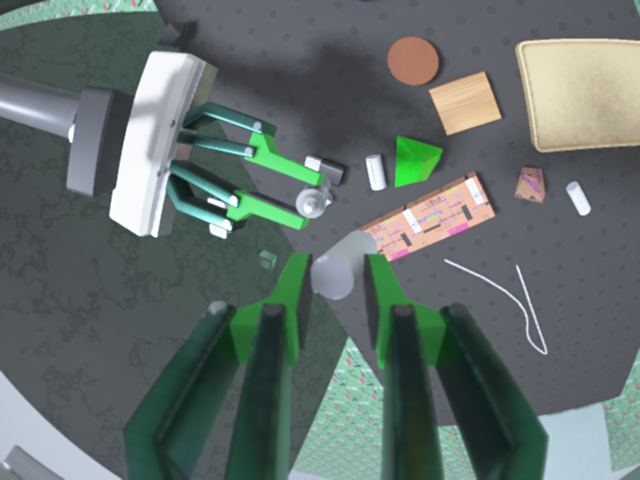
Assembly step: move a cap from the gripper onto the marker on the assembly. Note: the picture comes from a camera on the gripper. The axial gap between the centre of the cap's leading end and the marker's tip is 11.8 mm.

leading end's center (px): (360, 247)
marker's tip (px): (308, 209)
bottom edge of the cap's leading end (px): (359, 264)
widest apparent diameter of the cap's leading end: 36 px
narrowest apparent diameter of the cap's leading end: 32 px
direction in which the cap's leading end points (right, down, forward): [0.38, -0.28, 0.88]
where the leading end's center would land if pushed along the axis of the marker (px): (358, 239)
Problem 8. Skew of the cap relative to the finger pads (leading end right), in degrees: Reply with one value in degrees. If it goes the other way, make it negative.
20
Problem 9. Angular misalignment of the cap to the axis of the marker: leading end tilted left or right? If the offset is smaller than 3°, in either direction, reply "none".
right
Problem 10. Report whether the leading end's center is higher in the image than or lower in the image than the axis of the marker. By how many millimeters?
14.9 mm lower
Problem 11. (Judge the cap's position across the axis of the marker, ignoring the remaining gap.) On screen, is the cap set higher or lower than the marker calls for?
lower
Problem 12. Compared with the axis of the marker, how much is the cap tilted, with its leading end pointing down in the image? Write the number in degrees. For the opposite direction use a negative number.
1
